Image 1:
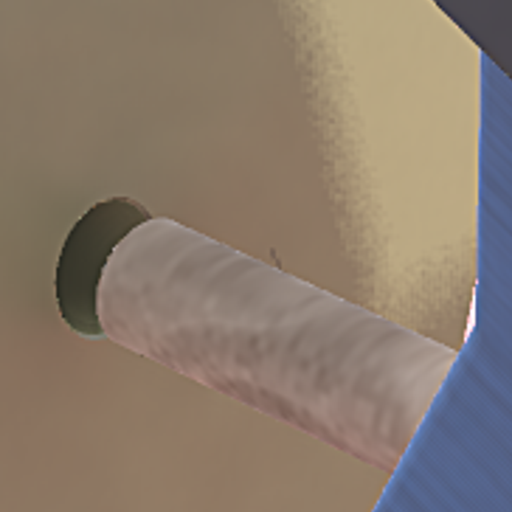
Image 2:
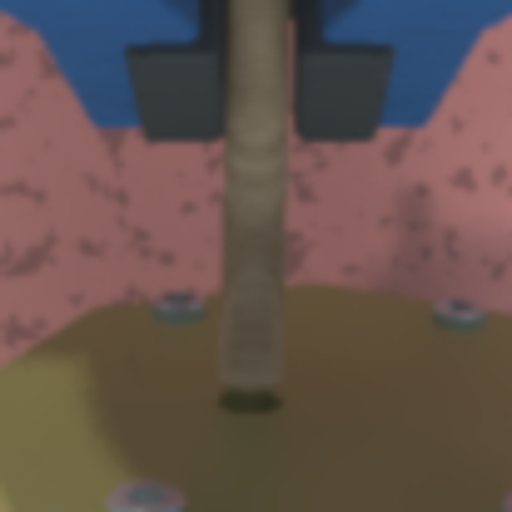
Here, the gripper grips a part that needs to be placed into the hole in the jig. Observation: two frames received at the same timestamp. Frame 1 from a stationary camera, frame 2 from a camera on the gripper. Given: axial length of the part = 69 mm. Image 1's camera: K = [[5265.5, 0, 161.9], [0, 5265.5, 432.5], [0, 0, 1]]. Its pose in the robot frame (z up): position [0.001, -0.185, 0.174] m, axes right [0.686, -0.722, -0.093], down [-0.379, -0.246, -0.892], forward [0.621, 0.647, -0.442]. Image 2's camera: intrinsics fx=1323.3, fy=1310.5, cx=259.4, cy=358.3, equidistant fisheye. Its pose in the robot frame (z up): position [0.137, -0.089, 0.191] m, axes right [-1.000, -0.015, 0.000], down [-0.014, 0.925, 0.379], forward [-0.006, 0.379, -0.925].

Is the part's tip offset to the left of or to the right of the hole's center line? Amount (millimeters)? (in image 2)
0 mm

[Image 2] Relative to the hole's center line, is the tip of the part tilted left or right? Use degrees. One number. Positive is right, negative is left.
0

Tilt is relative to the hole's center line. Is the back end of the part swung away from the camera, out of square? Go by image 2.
Yes

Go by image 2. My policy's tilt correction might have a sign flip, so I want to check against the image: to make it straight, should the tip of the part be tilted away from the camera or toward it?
The tip should be tilted away from the camera.
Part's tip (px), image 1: (135, 277)
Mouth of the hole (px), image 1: (107, 268)
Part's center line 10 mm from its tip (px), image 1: (315, 362)
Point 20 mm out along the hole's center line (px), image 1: (472, 387)
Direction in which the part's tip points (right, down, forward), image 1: [-0.72, -0.36, 0.59]
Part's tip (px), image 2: (250, 383)
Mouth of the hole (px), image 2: (249, 400)
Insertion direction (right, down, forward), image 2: [-0.03, 0.92, 0.38]
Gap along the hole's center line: 2 mm
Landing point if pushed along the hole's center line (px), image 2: (249, 400)
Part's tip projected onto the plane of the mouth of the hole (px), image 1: (107, 268)
